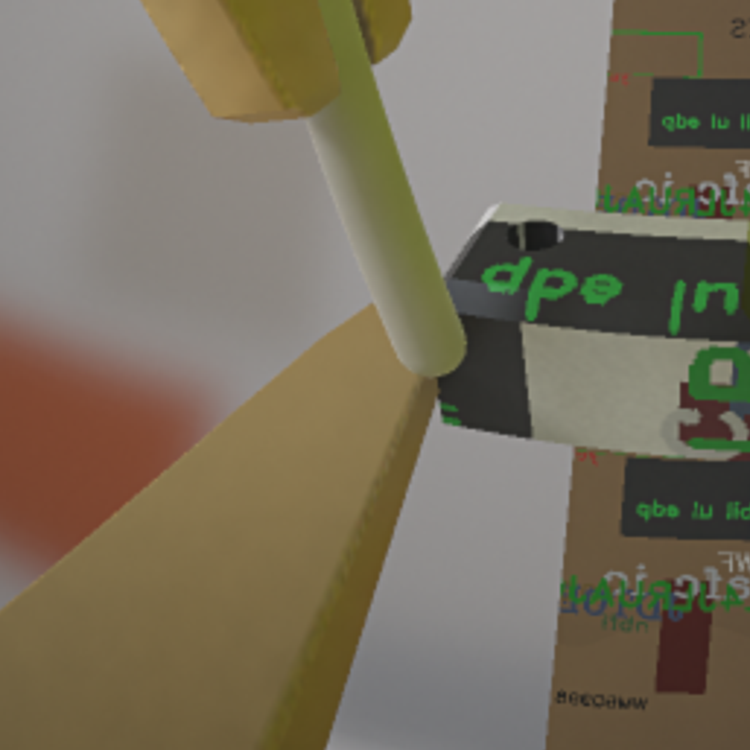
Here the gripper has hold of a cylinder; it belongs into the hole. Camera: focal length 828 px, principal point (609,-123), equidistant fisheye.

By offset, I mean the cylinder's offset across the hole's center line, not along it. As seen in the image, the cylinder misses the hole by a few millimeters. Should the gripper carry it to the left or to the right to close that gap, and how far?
To the right, 8 mm
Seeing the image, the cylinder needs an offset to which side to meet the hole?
The right
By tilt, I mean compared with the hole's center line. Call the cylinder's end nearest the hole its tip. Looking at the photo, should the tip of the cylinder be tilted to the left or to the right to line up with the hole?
To the left.
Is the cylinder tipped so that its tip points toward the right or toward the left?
Its tip points toward the right.
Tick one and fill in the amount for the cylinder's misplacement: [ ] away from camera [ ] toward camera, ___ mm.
Toward camera, 19 mm
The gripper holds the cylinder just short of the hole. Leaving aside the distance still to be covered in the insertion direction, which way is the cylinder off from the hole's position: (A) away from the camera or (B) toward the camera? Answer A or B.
B
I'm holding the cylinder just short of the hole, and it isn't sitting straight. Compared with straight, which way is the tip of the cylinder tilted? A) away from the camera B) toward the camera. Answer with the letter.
B
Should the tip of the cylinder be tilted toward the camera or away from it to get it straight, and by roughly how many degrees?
Away from the camera, 4.4°
